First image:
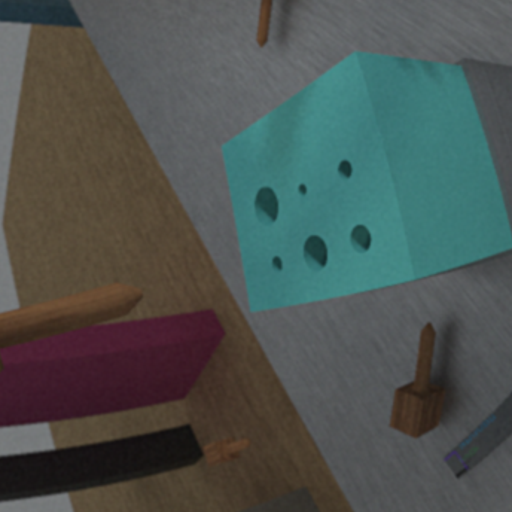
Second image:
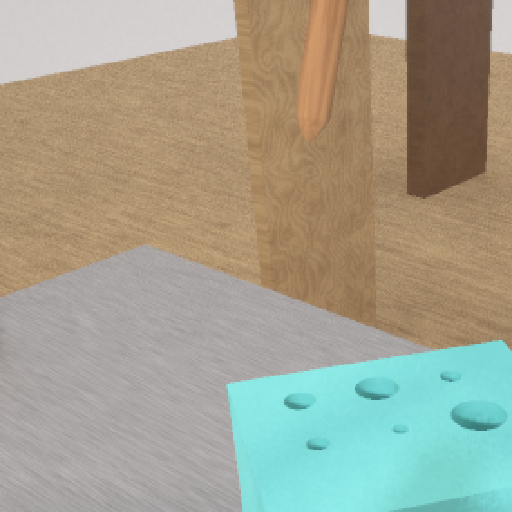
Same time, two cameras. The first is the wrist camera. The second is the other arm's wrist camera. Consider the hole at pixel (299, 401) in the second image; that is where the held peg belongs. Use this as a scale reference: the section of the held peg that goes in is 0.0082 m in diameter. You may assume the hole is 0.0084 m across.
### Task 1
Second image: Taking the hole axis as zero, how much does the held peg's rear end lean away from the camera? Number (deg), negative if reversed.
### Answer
12.5
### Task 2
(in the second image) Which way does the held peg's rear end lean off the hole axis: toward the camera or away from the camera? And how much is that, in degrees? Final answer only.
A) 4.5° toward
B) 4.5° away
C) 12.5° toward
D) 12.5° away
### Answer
D
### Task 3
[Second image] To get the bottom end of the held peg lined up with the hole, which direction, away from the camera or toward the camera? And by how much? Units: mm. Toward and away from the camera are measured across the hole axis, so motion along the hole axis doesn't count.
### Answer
Toward, 6 mm
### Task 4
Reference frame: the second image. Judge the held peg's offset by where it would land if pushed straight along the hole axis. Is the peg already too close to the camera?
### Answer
No
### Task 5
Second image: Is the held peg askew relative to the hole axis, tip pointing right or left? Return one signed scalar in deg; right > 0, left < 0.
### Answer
-12.5
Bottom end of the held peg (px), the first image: (141, 292)
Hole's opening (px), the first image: (360, 238)
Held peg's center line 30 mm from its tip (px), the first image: (18, 326)
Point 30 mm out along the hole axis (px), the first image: (279, 251)
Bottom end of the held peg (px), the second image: (309, 139)
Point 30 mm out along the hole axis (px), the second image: (291, 296)
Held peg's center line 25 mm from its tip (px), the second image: (326, 24)
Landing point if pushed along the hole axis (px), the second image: (324, 386)
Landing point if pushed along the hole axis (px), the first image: (346, 261)
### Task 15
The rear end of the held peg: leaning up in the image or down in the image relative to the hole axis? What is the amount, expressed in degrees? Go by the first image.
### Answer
Down, 10.7°
